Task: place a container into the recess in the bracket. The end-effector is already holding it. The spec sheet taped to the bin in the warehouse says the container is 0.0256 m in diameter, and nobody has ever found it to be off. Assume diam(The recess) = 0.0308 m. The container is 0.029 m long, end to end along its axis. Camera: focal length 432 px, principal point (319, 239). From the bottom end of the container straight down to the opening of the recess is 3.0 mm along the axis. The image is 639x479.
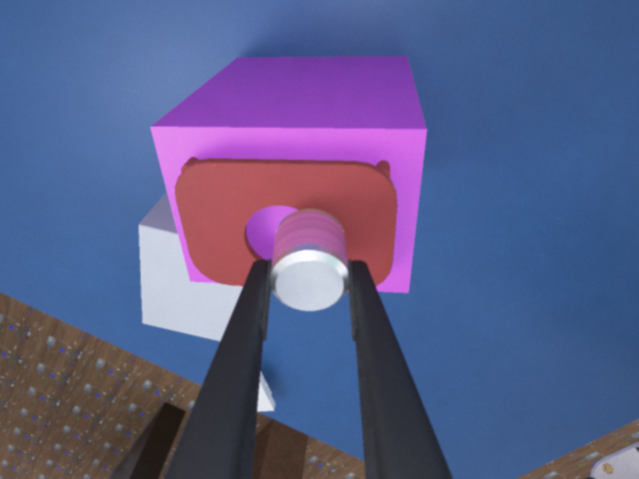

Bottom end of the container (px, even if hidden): (309, 235)
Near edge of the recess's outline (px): (291, 207)
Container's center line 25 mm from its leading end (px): (309, 279)
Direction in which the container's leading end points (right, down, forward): [-0.02, -0.58, 0.81]
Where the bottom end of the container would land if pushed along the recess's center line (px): (310, 230)
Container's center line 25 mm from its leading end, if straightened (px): (300, 277)
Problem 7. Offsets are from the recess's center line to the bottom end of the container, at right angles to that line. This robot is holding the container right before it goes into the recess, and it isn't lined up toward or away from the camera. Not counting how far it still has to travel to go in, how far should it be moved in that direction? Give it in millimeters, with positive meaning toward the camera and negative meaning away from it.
-7.8 mm
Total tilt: 7.4°
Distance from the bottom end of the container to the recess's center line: 12.1 mm
